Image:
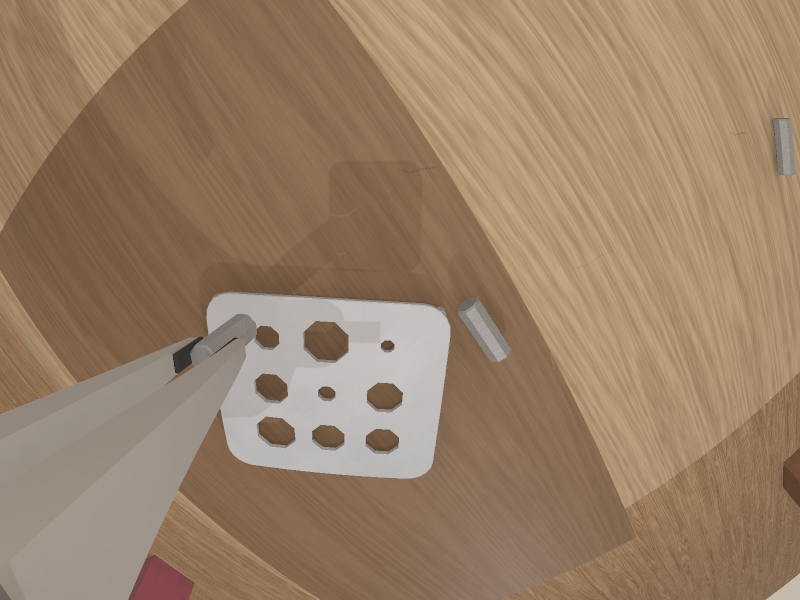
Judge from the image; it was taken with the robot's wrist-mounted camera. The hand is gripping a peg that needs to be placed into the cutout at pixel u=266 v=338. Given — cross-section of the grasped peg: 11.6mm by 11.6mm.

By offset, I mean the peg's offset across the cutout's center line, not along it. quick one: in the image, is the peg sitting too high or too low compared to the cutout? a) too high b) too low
a
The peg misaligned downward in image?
No
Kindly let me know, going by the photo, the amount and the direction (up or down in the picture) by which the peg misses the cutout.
Up, 19 mm
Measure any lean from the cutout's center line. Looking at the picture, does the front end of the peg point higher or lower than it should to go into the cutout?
lower
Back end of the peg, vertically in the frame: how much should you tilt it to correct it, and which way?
3°, down
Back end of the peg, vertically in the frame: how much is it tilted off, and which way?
3°, up
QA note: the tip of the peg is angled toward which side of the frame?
Right
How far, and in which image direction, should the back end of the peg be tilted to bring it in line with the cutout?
8° to the right
